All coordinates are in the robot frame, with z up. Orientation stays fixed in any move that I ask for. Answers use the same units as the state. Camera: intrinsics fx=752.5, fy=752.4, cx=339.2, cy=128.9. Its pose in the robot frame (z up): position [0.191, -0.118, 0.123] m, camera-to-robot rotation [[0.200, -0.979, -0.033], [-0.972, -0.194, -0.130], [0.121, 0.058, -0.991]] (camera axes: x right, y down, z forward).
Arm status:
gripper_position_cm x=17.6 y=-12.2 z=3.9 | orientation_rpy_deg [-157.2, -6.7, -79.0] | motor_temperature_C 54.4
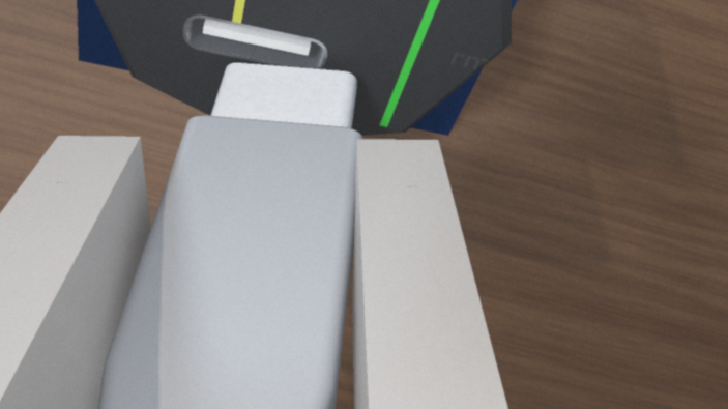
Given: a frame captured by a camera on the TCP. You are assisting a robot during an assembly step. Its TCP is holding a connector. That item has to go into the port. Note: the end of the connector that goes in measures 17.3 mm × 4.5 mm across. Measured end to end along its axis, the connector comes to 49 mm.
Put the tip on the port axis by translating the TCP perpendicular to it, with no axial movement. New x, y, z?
x=17.8 y=-11.7 z=4.1
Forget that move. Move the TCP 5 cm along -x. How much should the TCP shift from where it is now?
x=-5.0 y=0.0 z=0.0
